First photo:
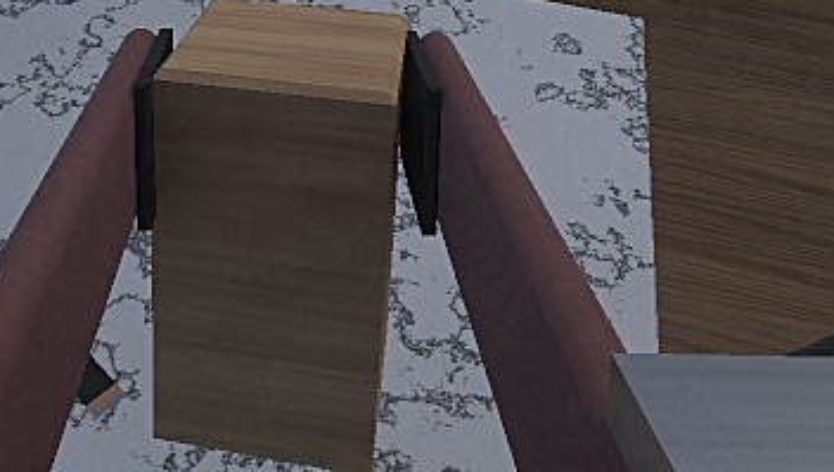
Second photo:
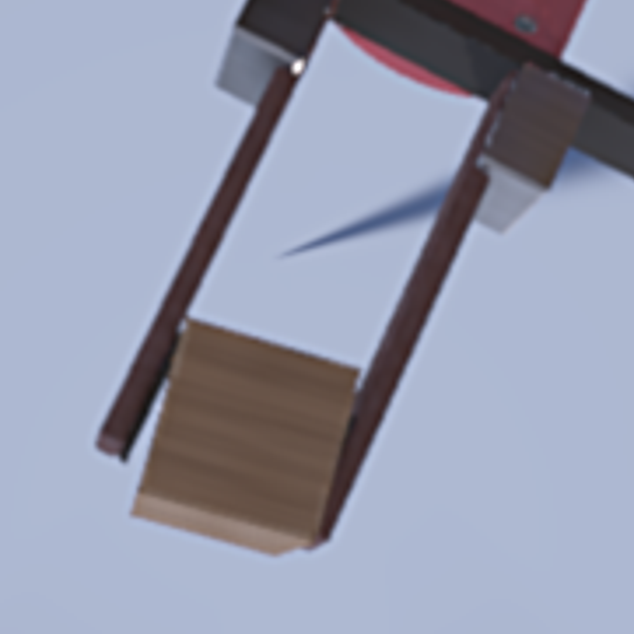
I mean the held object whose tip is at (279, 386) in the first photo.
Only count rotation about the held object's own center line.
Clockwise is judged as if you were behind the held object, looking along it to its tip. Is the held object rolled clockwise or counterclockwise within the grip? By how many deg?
10 degrees clockwise

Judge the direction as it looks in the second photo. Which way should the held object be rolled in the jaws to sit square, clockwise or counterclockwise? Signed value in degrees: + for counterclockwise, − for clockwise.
-10
